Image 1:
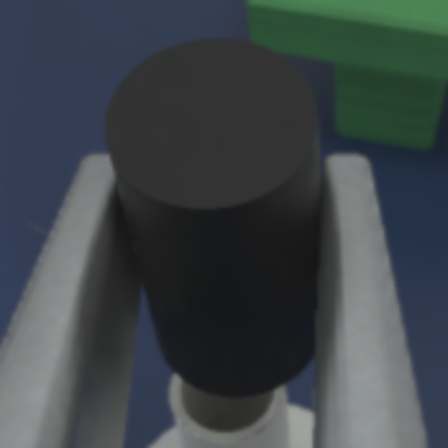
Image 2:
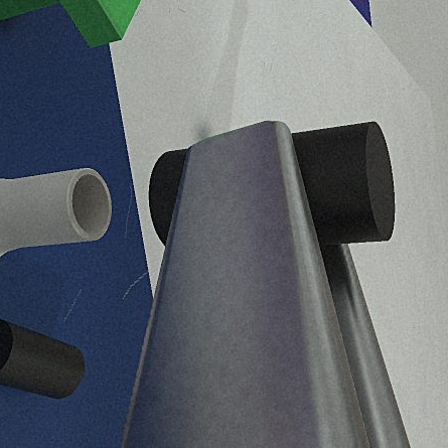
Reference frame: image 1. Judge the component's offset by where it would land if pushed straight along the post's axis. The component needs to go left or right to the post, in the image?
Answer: Left
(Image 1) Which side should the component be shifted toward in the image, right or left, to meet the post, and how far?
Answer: Left, 2 mm
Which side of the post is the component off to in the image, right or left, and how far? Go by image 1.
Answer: Right, 2 mm
